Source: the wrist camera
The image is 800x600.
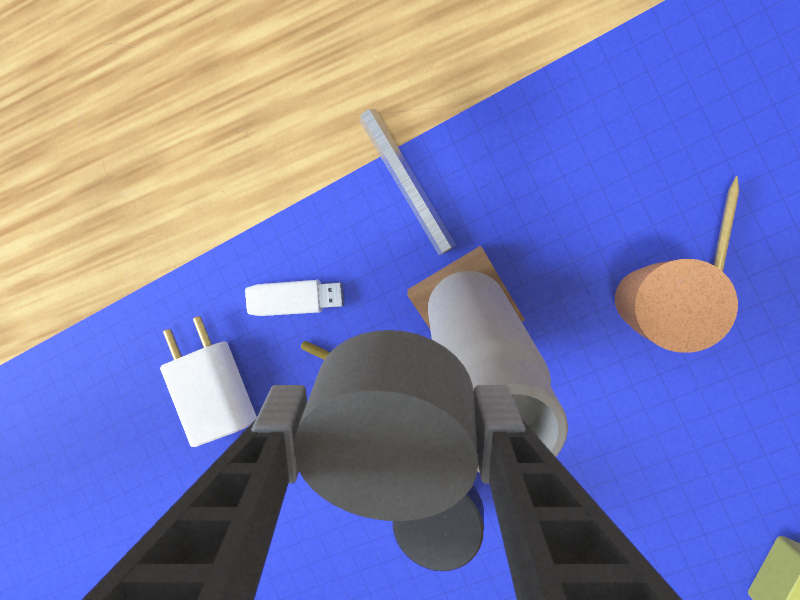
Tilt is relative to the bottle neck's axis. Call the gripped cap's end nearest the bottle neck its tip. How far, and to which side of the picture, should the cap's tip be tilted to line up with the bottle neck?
7° to the left

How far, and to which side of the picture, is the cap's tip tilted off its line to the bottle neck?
7° to the right

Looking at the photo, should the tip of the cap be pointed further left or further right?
It should be pointed further left.

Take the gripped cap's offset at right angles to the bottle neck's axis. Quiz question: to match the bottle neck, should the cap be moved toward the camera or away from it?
Away from it

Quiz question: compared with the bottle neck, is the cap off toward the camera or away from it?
Toward it

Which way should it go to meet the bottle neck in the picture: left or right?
Right

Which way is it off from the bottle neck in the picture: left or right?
Left

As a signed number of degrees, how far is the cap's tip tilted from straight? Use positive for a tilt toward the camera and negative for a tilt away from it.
+8°
